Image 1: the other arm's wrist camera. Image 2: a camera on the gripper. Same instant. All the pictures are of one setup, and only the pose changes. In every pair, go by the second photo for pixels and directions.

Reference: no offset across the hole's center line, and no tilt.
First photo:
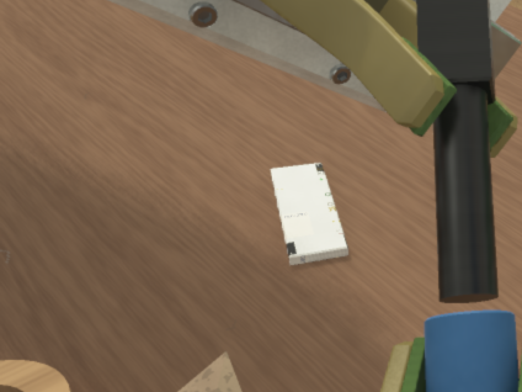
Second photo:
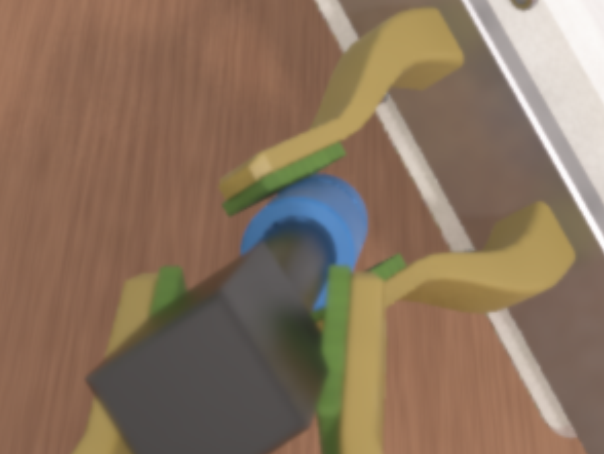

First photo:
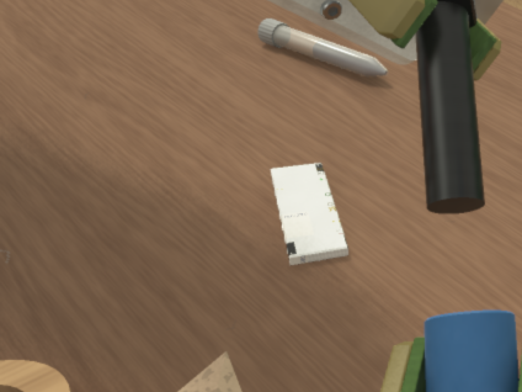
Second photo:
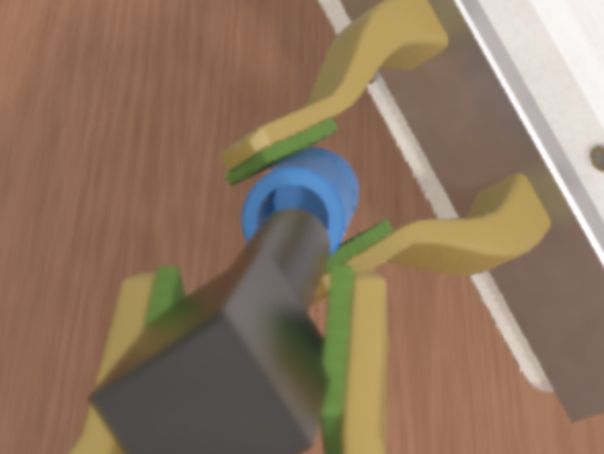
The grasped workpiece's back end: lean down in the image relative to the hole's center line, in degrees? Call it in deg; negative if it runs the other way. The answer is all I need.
2

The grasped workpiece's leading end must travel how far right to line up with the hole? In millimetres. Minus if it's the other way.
-2

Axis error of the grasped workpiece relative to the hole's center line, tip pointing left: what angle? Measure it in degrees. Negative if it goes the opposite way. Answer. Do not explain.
1
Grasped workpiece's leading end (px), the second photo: (291, 247)
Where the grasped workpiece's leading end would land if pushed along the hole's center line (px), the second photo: (308, 221)
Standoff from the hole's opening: 18 mm
